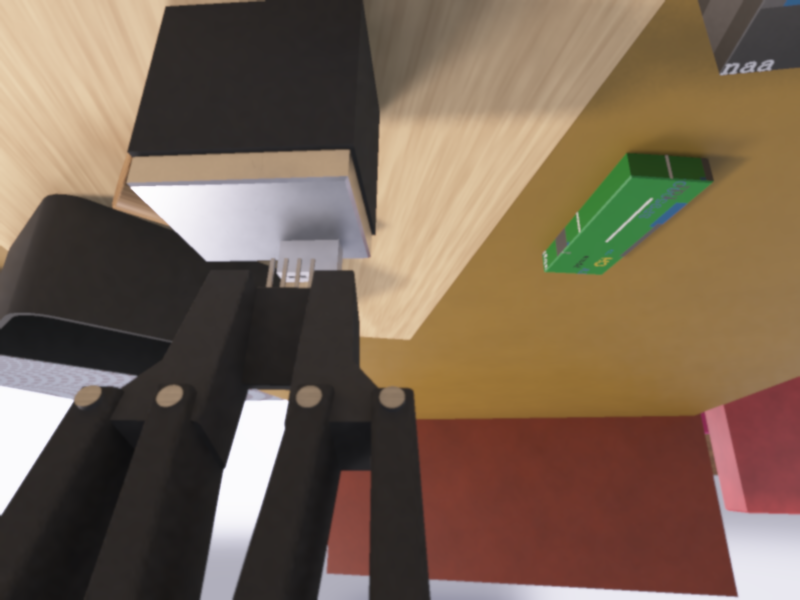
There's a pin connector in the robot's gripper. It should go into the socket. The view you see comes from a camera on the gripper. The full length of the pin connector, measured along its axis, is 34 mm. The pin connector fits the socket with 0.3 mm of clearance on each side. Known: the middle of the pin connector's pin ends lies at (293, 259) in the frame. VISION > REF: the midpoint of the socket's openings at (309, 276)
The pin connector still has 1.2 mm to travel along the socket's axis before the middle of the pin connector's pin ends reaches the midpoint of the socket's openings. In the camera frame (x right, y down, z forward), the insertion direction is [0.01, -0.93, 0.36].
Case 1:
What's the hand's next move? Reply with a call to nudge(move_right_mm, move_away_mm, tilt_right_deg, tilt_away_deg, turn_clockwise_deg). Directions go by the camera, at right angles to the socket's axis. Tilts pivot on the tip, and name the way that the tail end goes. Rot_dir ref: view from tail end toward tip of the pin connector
nudge(4.8, 13.8, 1, 4, -3)

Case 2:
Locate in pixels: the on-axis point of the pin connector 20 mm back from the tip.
(283, 330)

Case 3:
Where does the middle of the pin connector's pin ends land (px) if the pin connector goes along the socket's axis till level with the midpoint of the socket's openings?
(293, 254)
